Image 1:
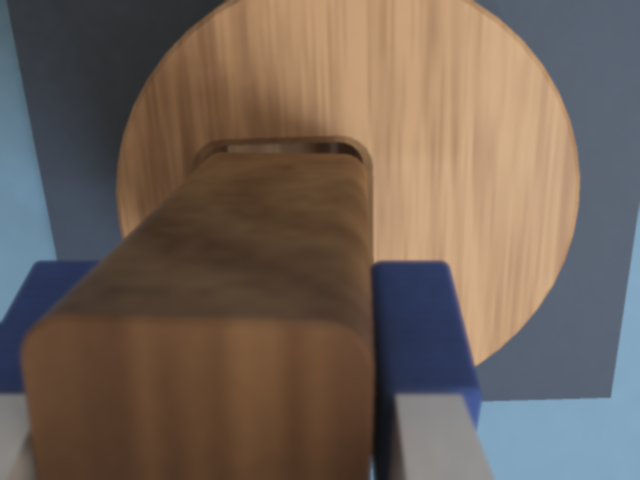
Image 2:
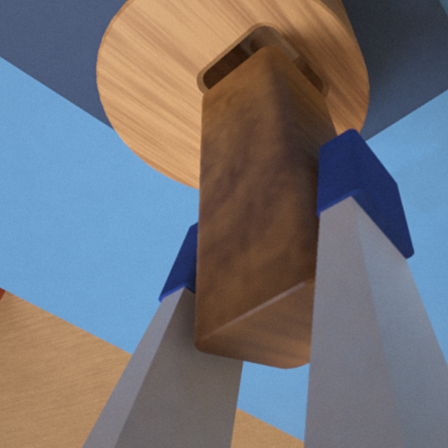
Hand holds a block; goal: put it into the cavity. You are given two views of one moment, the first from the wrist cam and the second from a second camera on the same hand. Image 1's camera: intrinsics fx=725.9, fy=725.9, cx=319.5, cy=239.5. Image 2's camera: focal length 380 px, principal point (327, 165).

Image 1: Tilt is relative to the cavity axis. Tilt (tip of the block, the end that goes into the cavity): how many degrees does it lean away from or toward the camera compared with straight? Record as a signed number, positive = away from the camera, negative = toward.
5°
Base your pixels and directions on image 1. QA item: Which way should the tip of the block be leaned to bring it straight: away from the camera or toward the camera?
The tip should be leaned 5° toward the camera.
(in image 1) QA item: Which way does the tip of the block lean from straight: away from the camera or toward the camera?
The tip leans 5° away from the camera.
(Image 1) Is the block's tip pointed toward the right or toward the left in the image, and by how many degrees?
Toward the right, 4°
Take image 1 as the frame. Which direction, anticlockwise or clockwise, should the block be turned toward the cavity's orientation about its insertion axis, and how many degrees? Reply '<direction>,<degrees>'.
anticlockwise,2
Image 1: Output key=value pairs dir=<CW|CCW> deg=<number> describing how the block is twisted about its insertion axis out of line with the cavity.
dir=CW deg=2
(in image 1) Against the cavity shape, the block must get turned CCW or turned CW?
CCW
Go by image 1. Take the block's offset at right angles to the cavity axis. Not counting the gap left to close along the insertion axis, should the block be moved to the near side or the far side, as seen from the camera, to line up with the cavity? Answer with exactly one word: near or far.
far
